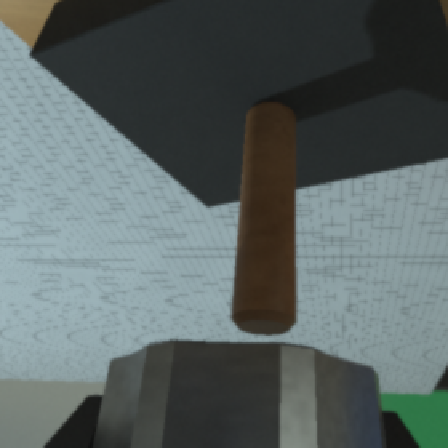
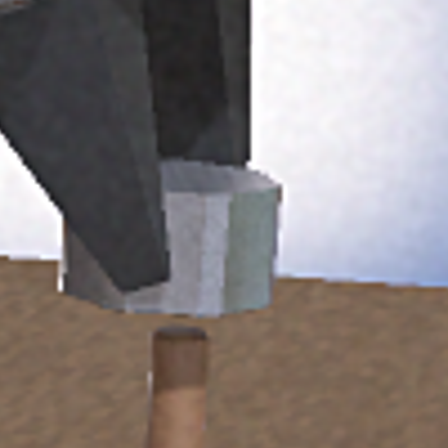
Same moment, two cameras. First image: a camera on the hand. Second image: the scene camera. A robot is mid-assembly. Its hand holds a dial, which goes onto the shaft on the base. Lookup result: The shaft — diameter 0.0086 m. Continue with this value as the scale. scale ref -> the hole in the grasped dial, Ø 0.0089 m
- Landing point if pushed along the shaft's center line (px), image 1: (246, 322)
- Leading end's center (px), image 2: (165, 295)
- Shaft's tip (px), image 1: (263, 327)

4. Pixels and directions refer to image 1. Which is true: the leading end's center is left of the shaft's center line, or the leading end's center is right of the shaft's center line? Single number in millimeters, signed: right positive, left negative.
-2.2

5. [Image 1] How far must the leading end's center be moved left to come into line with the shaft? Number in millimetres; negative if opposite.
-2.2
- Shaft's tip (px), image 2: (180, 330)
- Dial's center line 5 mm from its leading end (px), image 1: (241, 422)
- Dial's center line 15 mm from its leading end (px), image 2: (173, 193)

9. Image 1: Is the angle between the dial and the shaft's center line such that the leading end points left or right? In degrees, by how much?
Left, 1°
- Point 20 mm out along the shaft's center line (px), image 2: (186, 194)

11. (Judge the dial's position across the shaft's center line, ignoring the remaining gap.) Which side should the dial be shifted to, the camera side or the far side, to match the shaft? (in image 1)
The far side, 1.7 mm.

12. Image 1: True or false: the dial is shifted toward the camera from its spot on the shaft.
True
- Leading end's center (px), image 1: (243, 371)

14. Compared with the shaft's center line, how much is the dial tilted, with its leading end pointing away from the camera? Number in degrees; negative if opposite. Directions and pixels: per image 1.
-2

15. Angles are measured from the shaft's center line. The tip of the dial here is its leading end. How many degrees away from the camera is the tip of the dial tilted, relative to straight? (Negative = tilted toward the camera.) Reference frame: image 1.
-2°
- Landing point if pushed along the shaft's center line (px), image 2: (164, 331)

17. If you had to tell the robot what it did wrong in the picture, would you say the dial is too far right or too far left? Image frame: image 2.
I'd say it's too far left.

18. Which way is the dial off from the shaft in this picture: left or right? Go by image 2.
left
